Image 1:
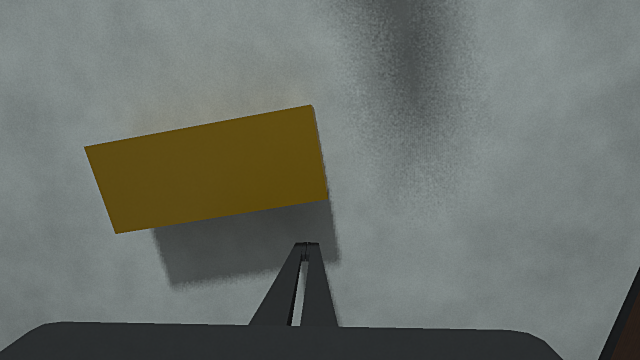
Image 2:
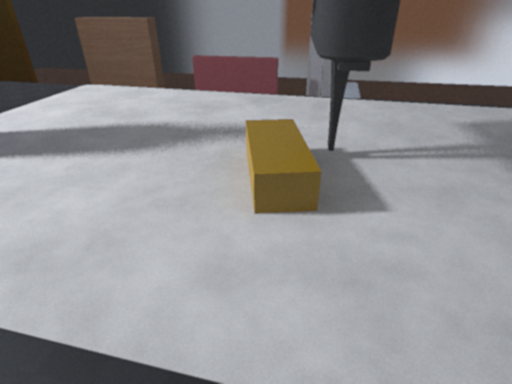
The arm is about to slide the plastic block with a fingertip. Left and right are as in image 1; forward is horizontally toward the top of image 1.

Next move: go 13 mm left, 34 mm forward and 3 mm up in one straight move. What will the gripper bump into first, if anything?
The plastic block
